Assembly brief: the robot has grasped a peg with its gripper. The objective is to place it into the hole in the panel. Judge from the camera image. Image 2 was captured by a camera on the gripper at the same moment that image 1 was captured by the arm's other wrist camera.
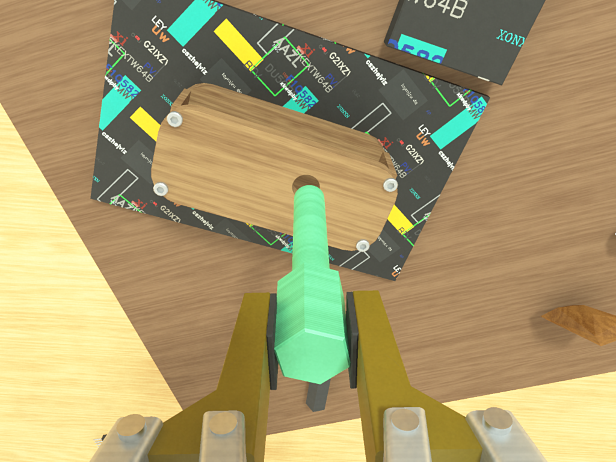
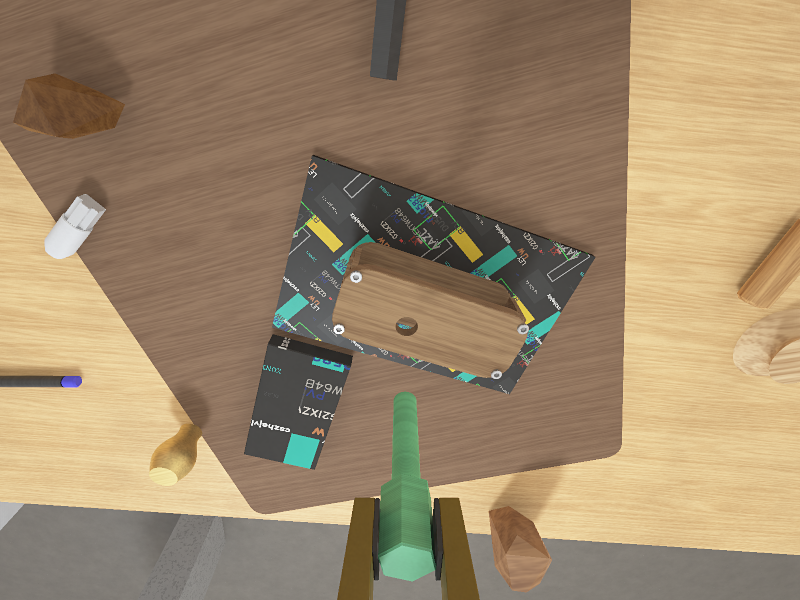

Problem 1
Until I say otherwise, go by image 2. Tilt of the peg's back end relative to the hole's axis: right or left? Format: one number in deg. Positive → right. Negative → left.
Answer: 0
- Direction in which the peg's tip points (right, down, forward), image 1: [-0.01, -0.55, 0.83]

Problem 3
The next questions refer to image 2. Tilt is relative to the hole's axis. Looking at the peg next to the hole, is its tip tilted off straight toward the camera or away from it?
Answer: Its tip is tilted off away from the camera.

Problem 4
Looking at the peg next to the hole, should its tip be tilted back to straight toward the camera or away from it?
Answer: Its tip should be tilted back toward the camera.
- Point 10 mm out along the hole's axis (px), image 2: [407, 337]
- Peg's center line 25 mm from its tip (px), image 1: [310, 239]
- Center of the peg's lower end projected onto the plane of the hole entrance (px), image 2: [404, 350]
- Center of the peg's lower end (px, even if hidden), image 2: [404, 399]
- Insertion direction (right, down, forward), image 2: [0.00, -0.47, 0.88]
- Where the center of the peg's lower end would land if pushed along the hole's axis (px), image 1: [308, 154]

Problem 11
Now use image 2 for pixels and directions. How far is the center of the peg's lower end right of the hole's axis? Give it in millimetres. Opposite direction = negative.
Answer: -1.8

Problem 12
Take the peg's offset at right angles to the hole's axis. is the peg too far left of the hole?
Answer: yes
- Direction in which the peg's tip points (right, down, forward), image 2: [0.00, -0.43, 0.90]
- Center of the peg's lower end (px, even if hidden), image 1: [309, 197]
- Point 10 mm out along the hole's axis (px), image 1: [306, 198]

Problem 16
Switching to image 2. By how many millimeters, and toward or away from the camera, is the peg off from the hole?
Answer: 14.8 mm away from the camera.
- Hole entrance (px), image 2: [406, 326]
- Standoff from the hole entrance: 38.0 mm
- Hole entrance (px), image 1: [306, 187]

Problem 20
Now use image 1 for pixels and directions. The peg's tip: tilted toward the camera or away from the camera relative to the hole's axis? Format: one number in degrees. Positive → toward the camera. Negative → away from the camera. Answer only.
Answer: 3

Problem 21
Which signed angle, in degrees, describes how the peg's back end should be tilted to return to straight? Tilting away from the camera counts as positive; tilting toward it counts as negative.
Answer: -3°
